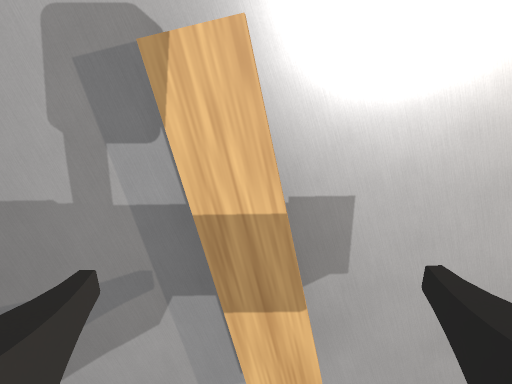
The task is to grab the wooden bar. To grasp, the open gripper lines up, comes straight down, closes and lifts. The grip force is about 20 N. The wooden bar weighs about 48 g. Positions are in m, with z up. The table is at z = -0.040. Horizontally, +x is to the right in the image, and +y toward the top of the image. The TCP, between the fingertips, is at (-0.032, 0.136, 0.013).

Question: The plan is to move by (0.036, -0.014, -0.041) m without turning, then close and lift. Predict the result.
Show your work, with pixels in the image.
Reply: Open fingertips: (235, 247) and (467, 244)
Their height above the table: 0.012 m
Way in: a finger hits the wooden bar at (235, 257).
Answer: A finger hits the wooden bar on the way in.

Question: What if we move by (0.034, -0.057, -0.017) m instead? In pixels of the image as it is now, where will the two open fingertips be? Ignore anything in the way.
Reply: (228, 378) and (468, 375)

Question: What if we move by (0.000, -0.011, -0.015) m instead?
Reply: (121, 279) and (398, 275)

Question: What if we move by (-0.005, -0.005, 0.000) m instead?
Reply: (83, 296) and (401, 292)
